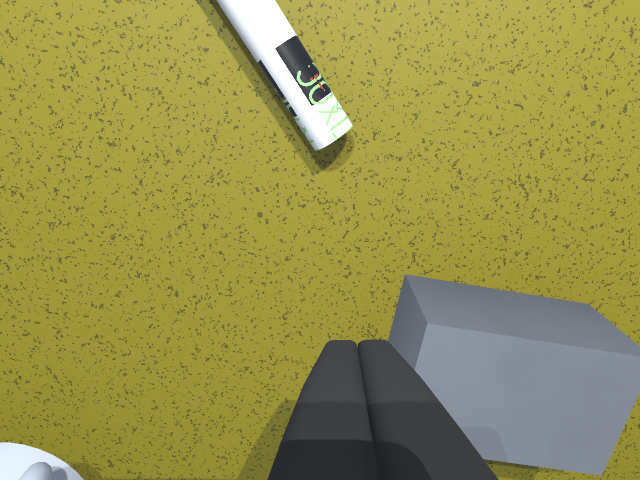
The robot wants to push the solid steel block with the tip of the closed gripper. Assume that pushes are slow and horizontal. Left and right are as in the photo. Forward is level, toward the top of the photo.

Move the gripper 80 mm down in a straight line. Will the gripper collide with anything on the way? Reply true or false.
true
